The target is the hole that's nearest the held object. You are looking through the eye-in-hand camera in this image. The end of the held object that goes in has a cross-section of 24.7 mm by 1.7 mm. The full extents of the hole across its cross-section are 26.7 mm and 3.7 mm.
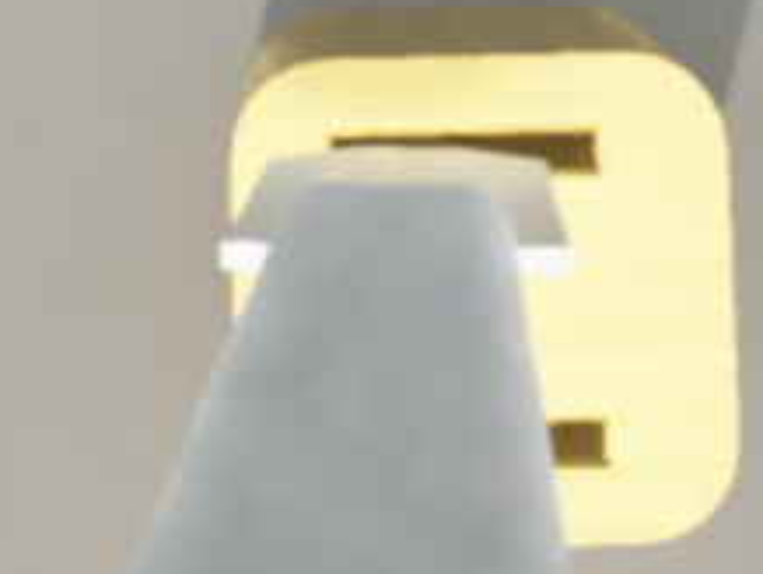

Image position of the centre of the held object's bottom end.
[408, 152]

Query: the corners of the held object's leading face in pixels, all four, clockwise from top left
[357, 147], [458, 148], [458, 158], [357, 156]

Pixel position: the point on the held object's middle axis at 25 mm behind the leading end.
[401, 210]

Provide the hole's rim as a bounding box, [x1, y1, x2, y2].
[330, 131, 598, 175]

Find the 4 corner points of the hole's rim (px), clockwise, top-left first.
[330, 137], [597, 131], [598, 169], [331, 175]

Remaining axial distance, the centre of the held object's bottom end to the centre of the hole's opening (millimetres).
Can't tell exactly when looking along the axis: roughly 0 to 18 mm. A side view would help.

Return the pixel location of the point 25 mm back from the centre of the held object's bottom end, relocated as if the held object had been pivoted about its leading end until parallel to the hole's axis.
[421, 219]

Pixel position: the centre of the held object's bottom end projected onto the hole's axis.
[474, 180]

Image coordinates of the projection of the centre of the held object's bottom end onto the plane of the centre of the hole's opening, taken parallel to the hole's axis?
[403, 127]

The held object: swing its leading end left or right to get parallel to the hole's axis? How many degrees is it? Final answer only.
4° left

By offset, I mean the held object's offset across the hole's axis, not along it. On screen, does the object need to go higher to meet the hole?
No

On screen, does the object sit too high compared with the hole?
Yes

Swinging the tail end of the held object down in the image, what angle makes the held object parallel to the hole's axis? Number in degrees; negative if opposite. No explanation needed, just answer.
1

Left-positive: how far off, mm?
6 mm

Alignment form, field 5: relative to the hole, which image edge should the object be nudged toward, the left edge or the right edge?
Right edge
